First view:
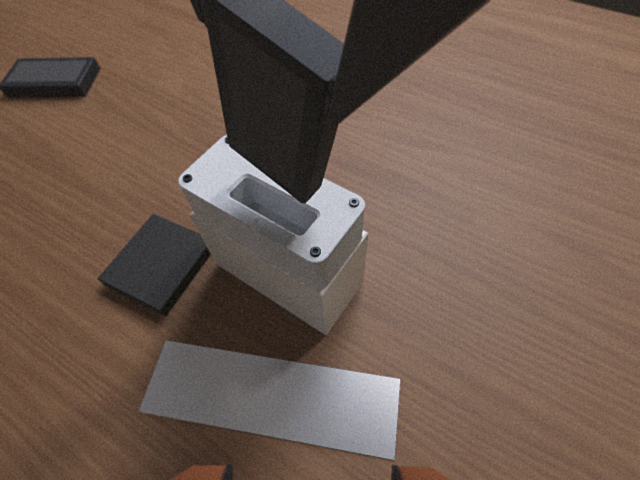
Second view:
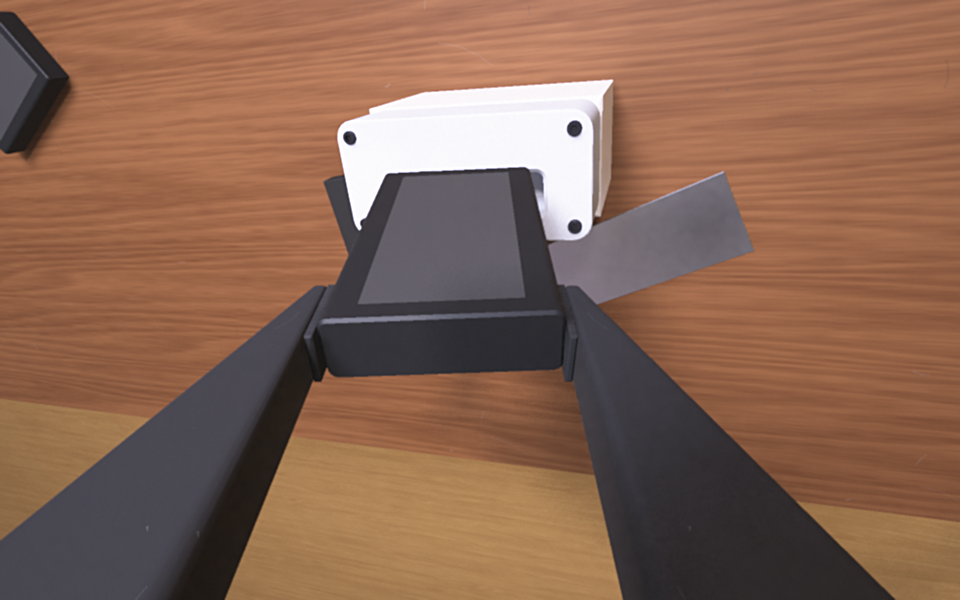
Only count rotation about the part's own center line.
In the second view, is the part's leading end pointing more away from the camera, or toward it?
away
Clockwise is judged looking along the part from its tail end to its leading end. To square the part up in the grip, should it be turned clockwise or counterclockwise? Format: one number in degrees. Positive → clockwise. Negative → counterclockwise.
3
